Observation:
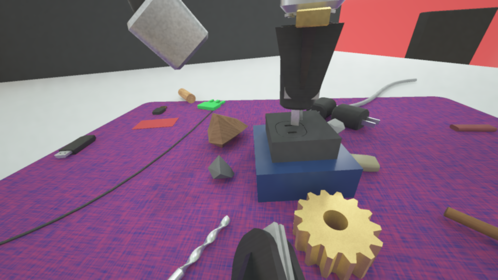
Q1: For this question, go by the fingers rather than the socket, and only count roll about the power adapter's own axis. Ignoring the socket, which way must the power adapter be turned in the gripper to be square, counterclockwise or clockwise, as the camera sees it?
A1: It must be turned counterclockwise in the gripper.
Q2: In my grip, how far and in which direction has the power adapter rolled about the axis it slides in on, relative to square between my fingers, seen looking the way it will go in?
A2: 13° clockwise
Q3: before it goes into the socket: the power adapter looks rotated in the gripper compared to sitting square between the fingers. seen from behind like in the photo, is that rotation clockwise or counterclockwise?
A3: clockwise
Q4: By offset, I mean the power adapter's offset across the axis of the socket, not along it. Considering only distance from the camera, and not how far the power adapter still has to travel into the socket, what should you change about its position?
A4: Move it closer to the camera
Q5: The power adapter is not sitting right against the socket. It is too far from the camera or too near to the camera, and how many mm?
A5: Too far from the camera, by 5.8 mm.
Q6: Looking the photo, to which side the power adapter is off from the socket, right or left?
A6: Right
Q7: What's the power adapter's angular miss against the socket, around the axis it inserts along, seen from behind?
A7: 27 degrees clockwise
